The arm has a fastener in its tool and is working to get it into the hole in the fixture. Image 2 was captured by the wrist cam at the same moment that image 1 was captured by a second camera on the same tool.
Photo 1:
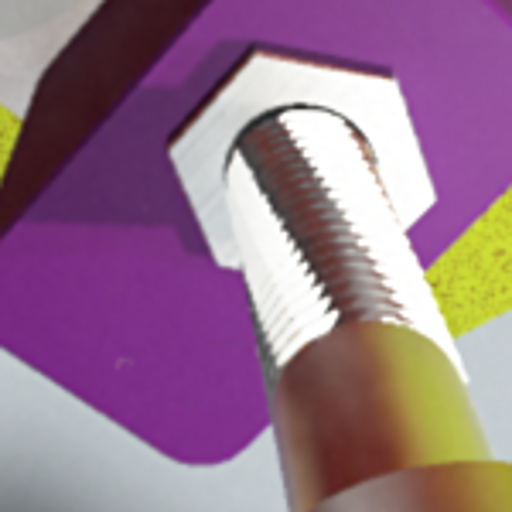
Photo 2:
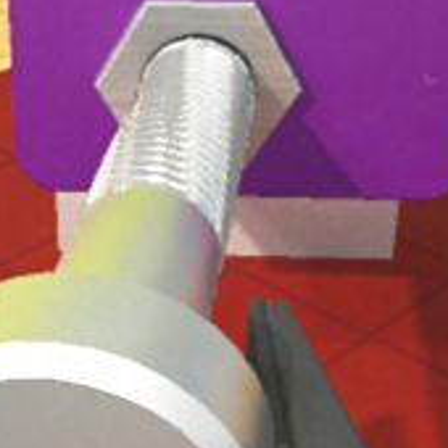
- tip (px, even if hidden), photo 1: [302, 179]
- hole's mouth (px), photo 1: [303, 176]
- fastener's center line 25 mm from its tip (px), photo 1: [333, 284]
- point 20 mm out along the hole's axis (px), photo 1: [302, 264]
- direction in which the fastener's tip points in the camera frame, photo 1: [-0.24, -0.50, 0.83]
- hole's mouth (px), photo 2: [198, 89]
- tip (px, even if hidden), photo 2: [197, 93]
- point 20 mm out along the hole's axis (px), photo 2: [196, 155]
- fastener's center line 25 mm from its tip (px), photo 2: [174, 166]
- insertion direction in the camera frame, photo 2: [0.04, -0.52, 0.85]
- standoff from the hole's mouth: 1.0 mm
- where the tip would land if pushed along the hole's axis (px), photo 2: [198, 90]
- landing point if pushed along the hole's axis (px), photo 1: [302, 175]
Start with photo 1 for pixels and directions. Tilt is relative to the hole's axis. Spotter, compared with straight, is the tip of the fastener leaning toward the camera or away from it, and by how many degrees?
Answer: Away from the camera, 2.4°
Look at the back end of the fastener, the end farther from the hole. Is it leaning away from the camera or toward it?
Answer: Toward it
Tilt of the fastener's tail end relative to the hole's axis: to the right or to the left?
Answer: right
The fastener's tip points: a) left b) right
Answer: a
